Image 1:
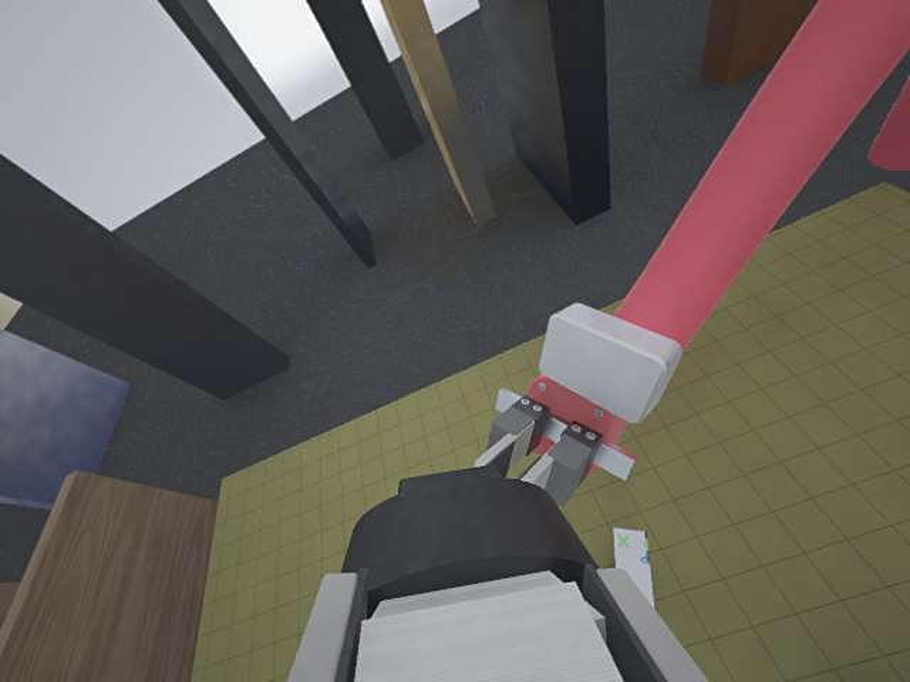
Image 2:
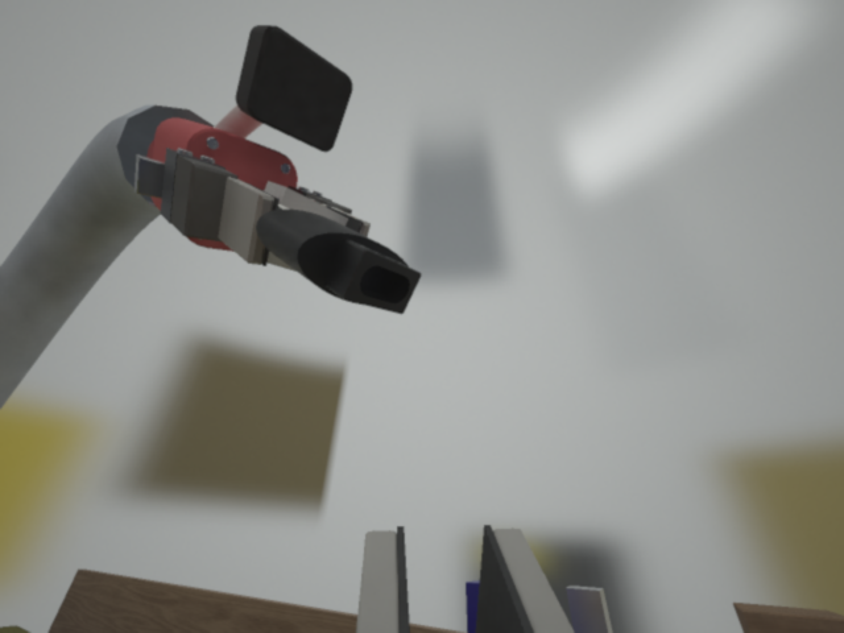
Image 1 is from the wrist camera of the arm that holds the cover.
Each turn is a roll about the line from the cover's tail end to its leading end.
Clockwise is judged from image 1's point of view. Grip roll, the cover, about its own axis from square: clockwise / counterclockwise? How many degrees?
Counterclockwise, 10°

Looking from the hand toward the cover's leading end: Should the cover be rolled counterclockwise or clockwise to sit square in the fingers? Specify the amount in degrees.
Clockwise, 10°
